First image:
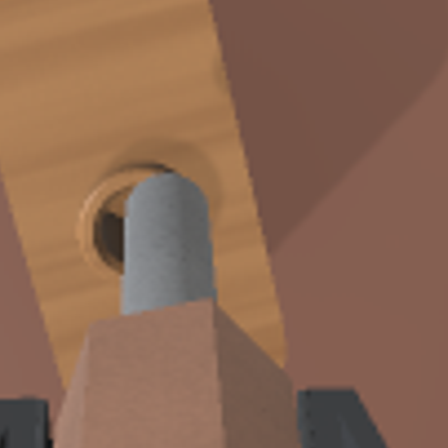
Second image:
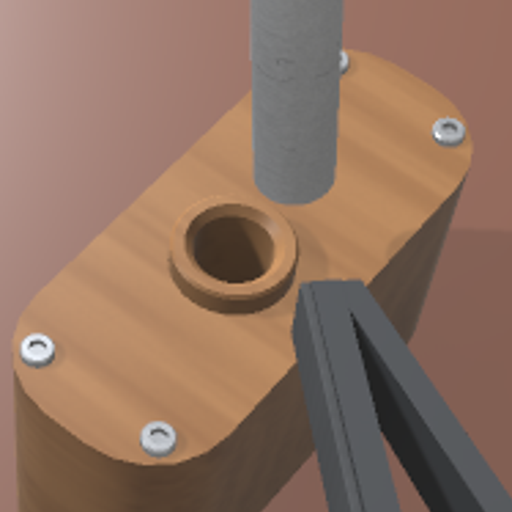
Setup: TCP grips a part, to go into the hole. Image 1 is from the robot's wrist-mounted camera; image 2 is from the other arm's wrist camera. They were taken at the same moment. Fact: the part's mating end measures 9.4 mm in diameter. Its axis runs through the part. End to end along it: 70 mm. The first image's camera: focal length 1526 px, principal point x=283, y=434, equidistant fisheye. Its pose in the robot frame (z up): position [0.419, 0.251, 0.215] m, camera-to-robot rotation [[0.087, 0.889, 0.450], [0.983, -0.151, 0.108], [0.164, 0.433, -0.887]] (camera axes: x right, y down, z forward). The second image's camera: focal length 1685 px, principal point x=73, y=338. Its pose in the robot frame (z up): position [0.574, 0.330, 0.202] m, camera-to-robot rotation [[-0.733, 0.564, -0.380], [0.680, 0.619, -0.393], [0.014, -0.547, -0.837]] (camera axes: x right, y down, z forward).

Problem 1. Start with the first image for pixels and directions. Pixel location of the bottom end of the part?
x=167, y=212

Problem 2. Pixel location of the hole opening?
x=142, y=231

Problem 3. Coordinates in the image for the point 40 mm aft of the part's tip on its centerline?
x=172, y=381

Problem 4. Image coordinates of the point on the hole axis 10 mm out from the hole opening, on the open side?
x=149, y=258

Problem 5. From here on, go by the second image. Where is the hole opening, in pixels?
x=234, y=244

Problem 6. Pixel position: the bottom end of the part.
x=294, y=173

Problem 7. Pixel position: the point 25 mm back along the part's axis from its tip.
x=296, y=14

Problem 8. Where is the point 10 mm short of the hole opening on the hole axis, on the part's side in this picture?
x=243, y=191

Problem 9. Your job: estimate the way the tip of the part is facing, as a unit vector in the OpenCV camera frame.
[0.10, 0.56, 0.82]

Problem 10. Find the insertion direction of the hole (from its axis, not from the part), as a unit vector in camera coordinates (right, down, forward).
[-0.01, 0.55, 0.84]

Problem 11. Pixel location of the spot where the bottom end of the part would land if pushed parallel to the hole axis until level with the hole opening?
x=282, y=232

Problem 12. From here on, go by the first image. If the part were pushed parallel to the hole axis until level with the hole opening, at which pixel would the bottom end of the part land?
x=158, y=184

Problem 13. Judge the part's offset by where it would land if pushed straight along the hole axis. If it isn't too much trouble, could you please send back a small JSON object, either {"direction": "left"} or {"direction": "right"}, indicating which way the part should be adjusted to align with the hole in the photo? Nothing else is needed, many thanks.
{"direction": "left"}

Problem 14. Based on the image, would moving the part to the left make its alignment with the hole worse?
No

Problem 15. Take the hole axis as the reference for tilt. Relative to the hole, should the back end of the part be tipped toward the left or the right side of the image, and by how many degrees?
Toward the right side, 5.7 degrees

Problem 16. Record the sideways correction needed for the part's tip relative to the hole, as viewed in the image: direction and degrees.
Left, 5.7°

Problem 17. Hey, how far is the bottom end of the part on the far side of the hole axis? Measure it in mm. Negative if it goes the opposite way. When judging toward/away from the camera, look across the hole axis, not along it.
-5.1

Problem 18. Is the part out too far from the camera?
No
